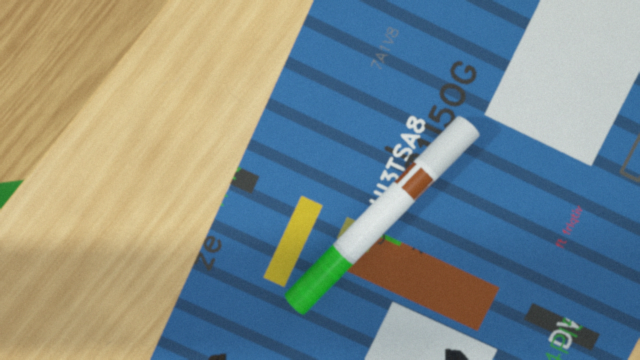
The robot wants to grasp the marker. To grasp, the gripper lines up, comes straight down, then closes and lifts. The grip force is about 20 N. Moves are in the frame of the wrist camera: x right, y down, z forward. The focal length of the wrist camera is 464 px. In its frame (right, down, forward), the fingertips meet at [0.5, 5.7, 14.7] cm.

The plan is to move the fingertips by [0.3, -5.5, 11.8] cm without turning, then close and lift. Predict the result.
A finger hits the marker on the way in.

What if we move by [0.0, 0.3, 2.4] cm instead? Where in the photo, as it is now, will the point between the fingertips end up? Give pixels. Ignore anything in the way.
[333, 342]
